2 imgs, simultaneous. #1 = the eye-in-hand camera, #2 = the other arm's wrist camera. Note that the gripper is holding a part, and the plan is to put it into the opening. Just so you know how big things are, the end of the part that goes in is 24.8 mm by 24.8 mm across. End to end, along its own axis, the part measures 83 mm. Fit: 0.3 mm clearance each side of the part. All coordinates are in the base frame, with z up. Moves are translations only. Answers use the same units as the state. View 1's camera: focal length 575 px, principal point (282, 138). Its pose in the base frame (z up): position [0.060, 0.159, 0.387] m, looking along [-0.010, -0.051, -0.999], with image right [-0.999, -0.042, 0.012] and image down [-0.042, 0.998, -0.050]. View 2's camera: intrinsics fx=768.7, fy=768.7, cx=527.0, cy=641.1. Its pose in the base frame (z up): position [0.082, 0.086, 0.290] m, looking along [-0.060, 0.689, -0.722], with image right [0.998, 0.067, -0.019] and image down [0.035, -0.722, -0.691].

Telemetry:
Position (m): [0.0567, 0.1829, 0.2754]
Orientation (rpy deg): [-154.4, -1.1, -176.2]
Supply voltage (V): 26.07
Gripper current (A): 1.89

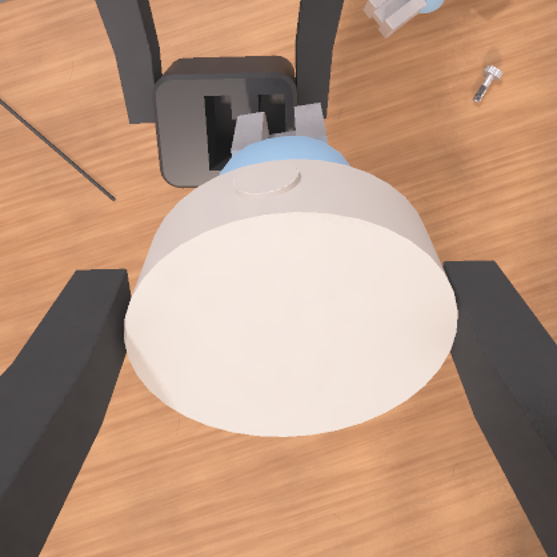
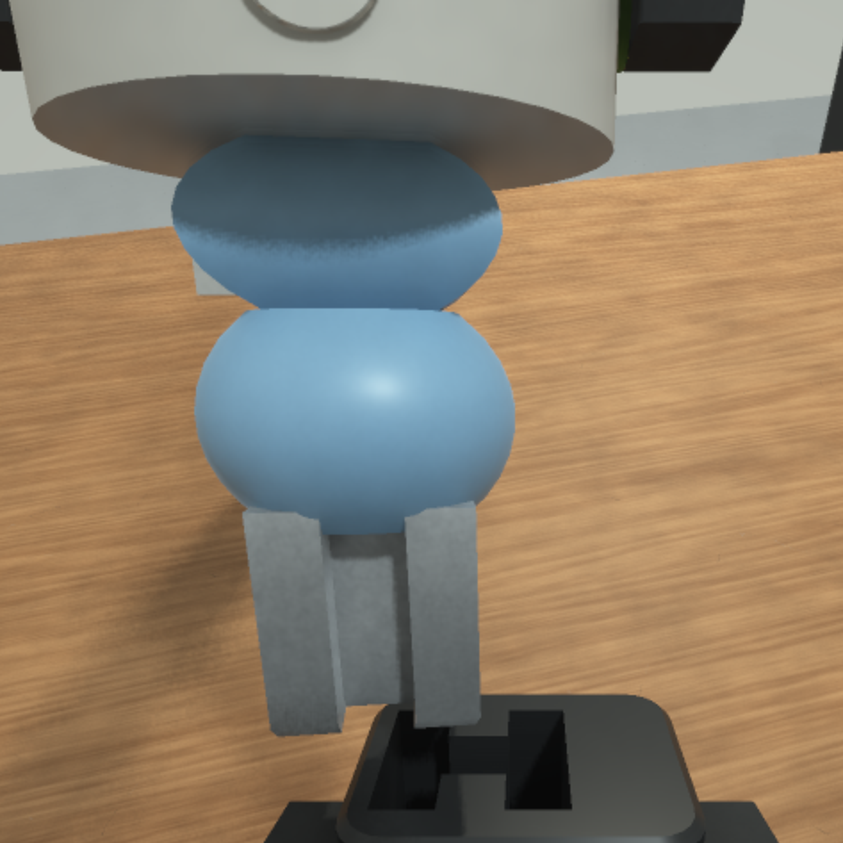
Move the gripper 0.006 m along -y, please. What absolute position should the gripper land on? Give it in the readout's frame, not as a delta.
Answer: [0.0567, 0.1769, 0.2754]

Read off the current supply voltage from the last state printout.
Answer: 26.07 V
